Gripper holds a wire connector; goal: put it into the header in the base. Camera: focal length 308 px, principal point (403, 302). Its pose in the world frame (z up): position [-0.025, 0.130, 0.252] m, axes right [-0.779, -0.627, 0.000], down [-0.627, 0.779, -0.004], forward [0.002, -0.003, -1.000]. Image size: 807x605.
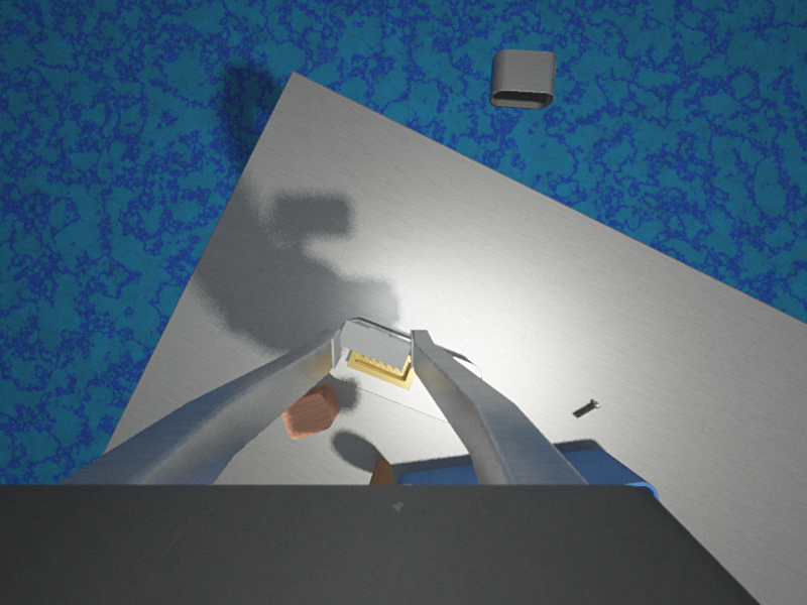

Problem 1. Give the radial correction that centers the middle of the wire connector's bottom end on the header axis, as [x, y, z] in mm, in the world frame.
[-11.2, 14.0, 0.0]
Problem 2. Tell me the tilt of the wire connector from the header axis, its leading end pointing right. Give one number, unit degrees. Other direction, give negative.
6
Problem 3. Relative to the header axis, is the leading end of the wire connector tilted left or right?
right
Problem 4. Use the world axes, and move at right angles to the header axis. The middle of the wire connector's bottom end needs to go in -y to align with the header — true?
no
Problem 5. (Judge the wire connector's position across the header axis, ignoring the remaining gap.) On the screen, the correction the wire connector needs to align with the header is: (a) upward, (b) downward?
(b) downward
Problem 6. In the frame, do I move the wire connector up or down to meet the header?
down
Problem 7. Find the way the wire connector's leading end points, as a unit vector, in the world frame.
[-0.12, -0.03, -0.99]
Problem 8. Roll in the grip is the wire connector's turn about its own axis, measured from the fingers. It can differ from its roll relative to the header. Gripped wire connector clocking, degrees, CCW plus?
-21°
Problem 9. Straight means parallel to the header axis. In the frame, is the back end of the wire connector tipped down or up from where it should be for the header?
up
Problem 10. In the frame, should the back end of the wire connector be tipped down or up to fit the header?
down
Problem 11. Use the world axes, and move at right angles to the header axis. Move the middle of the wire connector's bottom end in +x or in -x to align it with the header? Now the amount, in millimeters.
-x, 11.2 mm
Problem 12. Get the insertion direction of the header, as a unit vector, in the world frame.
[0.00, 0.00, -1.00]
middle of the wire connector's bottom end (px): (381, 341)
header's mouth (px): (383, 362)
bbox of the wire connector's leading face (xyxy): [349, 320, 413, 363]
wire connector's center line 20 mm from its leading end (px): (375, 344)
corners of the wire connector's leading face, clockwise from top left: (357, 320), (413, 342), (405, 363), (349, 341)
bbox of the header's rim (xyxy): [354, 343, 412, 382]
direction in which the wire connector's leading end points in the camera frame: [0.11, 0.05, 0.99]
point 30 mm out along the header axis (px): (380, 372)
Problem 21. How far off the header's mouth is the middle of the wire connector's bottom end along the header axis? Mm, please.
Unclear from nearly end-on: roughly 12 to 35 mm. A look from the side would help.
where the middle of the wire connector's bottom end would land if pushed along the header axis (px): (383, 337)
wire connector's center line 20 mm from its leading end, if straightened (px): (378, 346)
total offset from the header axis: 17.9 mm
